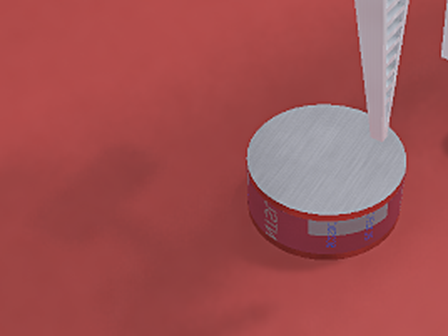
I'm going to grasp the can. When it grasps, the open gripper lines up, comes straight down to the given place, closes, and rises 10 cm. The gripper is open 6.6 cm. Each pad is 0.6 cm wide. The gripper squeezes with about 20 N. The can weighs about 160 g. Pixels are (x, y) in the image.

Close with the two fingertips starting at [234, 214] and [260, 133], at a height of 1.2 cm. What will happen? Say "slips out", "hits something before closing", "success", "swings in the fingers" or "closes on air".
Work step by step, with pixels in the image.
Way in: clear.
The fingers overlap it by 2.3 cm from their tips.
They meet a corner or a slope.
That's too steep for friction to hold.
Answer: slips out
